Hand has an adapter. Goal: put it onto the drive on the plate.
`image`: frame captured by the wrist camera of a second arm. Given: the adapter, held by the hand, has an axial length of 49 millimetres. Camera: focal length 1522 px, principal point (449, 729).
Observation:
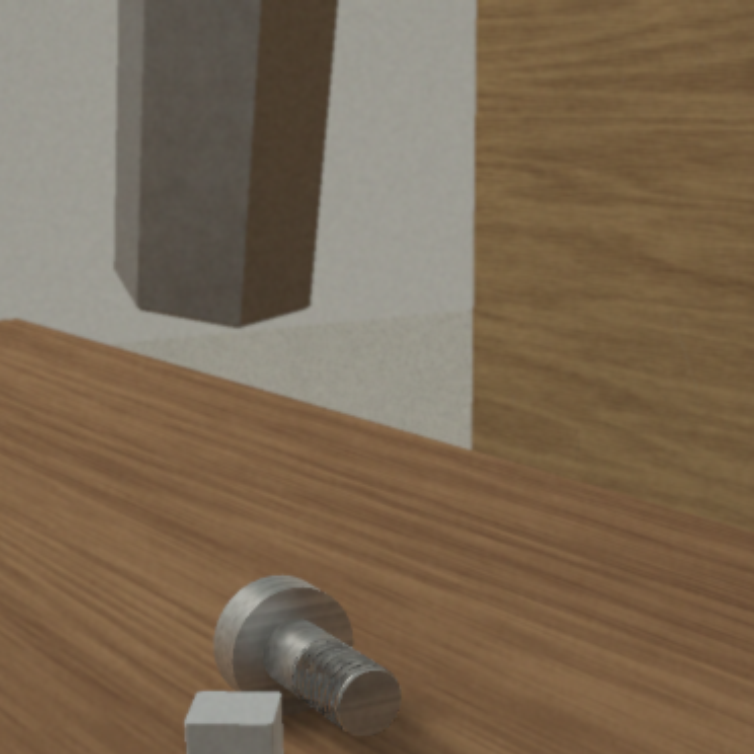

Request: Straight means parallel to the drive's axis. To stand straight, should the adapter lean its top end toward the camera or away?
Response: away

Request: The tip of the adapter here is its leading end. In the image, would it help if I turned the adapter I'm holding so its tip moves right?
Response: Yes

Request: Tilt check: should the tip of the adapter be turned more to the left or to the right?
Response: right

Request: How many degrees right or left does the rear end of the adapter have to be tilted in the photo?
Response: 6° left.

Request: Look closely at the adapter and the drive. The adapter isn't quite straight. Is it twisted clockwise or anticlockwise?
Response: clockwise

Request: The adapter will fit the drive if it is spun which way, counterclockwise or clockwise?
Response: counterclockwise
